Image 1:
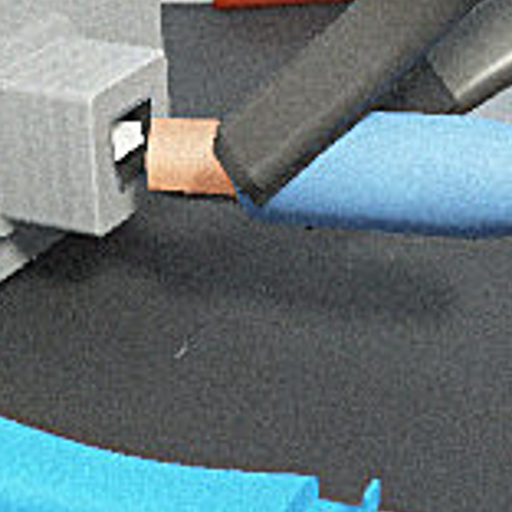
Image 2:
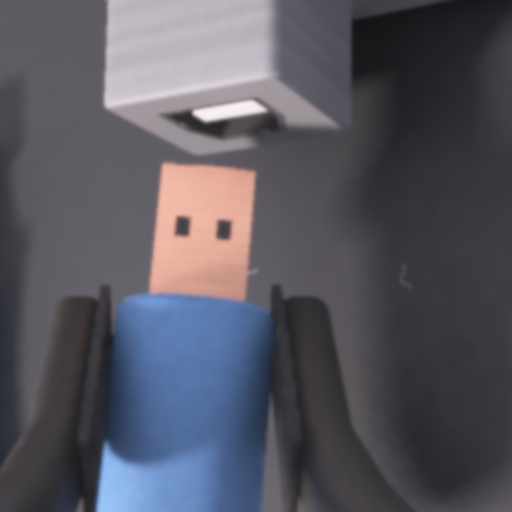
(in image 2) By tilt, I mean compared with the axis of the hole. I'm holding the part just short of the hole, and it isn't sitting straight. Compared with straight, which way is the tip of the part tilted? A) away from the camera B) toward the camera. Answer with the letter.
A
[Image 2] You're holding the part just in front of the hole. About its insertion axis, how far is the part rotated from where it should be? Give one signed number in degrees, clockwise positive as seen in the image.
+30.5°
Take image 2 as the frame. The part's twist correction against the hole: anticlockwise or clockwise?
The twist correction is anticlockwise.
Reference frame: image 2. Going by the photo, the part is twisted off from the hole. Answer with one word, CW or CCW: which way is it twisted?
CW
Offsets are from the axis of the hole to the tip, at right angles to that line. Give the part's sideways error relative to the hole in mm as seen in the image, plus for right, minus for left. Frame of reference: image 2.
-1.9 mm
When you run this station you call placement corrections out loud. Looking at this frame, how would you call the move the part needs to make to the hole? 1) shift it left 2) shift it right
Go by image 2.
2
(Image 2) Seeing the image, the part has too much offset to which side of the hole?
The left
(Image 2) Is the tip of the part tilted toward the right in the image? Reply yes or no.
yes
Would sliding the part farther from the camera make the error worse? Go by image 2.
Yes
